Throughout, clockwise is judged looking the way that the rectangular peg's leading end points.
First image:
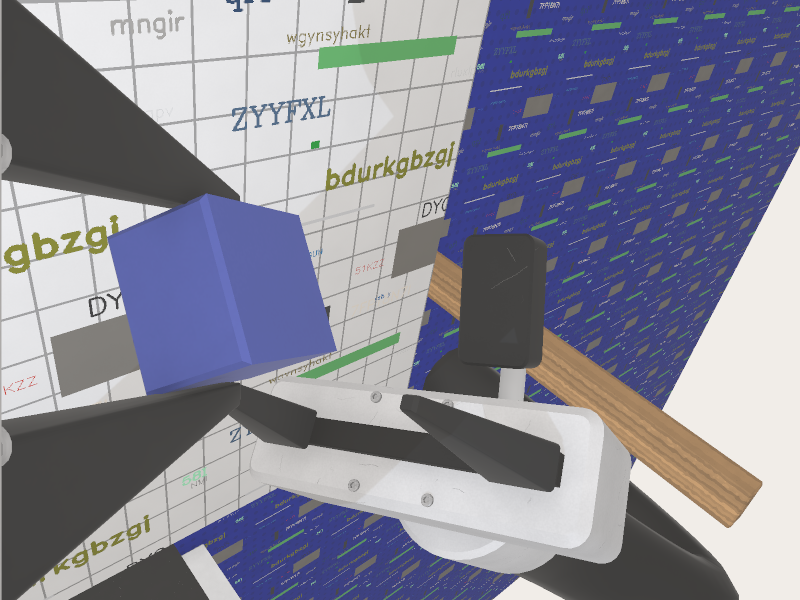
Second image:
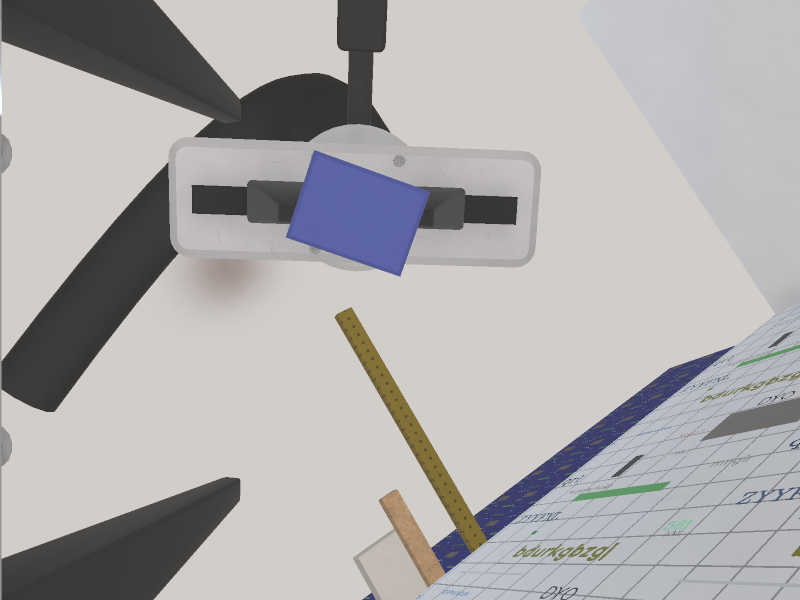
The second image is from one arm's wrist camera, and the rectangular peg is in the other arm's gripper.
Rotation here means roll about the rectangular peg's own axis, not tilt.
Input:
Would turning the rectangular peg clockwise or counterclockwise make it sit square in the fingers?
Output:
clockwise
